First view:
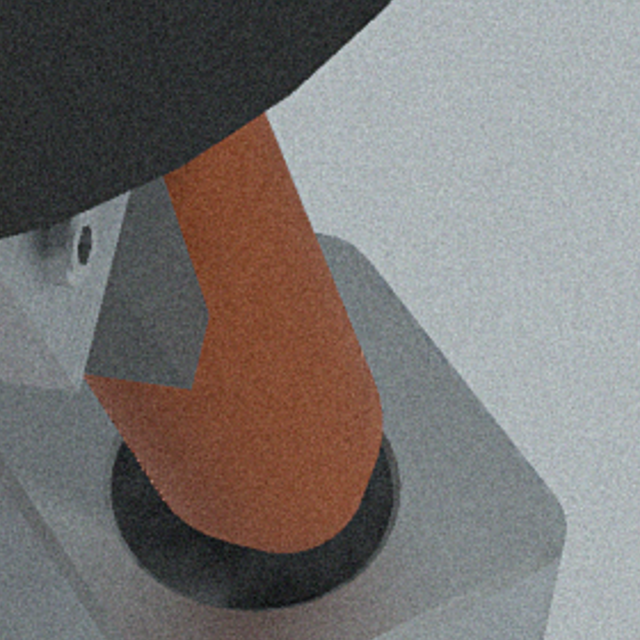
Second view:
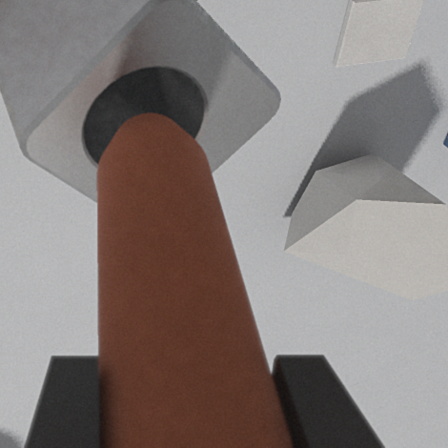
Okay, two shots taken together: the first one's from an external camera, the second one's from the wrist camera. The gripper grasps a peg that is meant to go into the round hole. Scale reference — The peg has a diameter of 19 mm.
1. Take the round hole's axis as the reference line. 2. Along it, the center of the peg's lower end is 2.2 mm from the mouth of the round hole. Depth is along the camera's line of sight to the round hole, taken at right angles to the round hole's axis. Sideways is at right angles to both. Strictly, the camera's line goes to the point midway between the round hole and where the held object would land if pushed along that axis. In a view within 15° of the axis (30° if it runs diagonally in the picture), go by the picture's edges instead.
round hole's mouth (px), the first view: (252, 484)
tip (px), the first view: (287, 477)
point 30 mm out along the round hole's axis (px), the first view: (264, 259)
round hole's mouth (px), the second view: (146, 125)
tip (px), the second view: (148, 145)
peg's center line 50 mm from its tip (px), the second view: (176, 333)
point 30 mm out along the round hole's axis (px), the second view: (212, 234)
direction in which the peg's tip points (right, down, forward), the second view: [-0.02, -0.49, 0.87]
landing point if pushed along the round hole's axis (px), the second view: (144, 138)
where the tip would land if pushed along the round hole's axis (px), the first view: (286, 492)
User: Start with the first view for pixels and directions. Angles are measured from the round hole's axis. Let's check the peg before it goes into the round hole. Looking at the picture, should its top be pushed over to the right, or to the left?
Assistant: Right
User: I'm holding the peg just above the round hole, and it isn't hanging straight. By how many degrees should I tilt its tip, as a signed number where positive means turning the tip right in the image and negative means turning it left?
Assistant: -12°
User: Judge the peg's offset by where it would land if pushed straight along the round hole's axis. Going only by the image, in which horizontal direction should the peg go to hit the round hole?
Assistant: Leftward
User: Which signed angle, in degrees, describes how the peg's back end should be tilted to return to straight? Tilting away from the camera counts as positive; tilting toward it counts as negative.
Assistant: +14°
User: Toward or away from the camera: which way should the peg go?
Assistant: Away from the camera
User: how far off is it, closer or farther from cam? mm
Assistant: closer, 0.6 mm
